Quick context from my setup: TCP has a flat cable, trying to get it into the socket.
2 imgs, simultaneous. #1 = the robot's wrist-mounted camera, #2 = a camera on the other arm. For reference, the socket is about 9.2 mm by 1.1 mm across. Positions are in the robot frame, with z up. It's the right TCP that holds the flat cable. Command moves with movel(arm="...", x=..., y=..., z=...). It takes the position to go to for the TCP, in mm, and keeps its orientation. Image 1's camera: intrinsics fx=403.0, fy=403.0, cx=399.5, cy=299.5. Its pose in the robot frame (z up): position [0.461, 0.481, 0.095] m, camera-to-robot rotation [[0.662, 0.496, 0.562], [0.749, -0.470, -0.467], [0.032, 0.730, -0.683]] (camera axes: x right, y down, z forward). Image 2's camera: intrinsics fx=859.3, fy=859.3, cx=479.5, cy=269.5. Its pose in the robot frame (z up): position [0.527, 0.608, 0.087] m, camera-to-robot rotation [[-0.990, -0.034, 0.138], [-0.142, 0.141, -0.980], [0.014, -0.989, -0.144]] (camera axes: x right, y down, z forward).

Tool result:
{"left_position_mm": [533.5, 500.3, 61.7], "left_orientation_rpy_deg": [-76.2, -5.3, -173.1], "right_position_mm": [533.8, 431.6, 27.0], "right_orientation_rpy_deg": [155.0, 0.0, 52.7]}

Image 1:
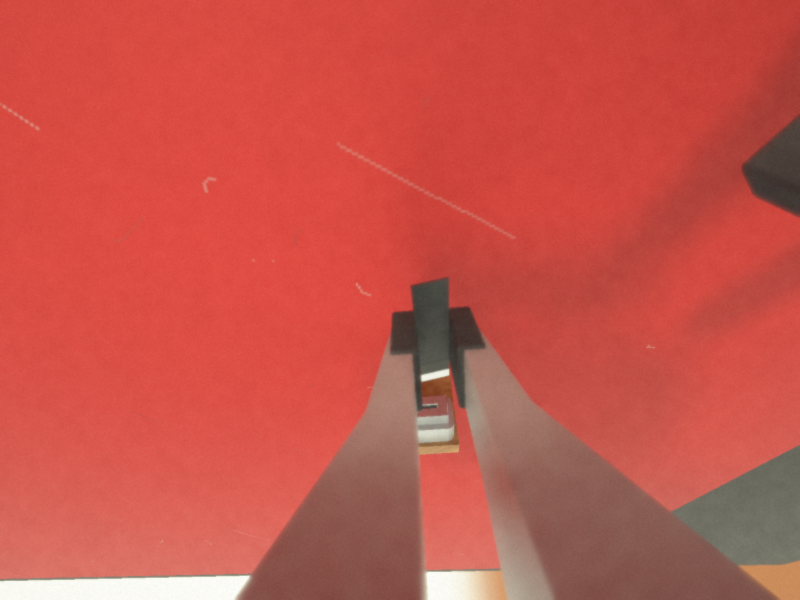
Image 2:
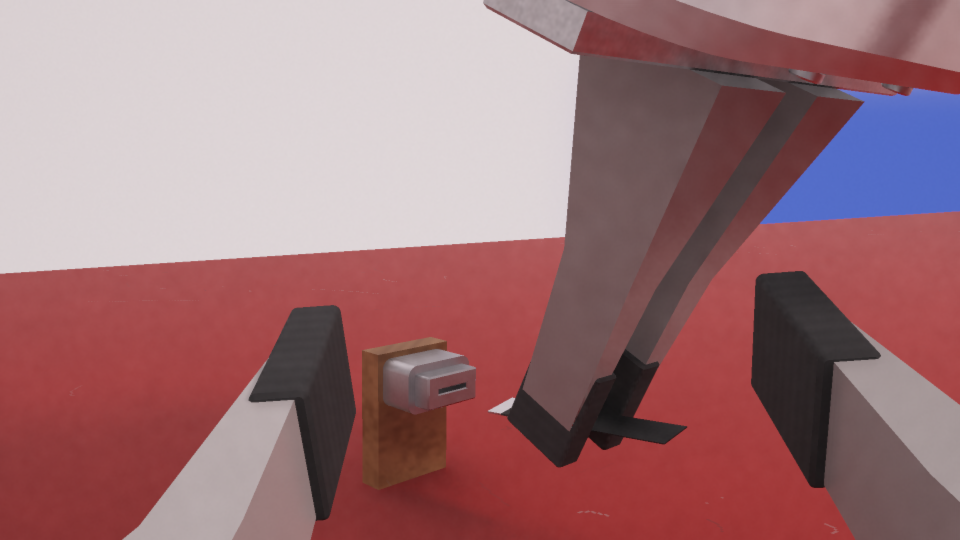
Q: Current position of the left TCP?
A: [533.5, 500.3, 61.7]
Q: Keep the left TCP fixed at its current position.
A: movel(arm="left", x=533.5, y=500.3, z=61.7)
